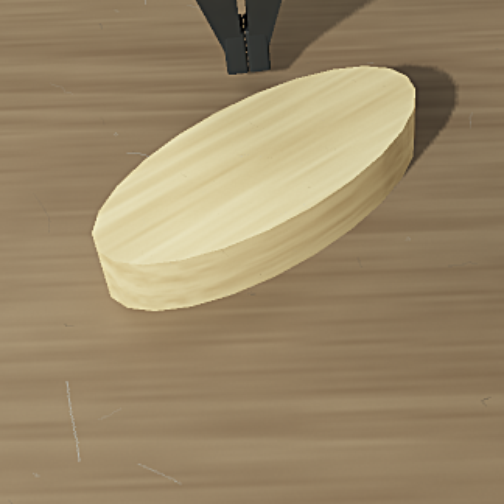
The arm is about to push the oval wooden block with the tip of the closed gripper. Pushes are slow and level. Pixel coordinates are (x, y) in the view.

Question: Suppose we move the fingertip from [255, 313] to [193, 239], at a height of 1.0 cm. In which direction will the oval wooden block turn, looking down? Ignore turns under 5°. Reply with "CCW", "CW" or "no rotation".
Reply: CW
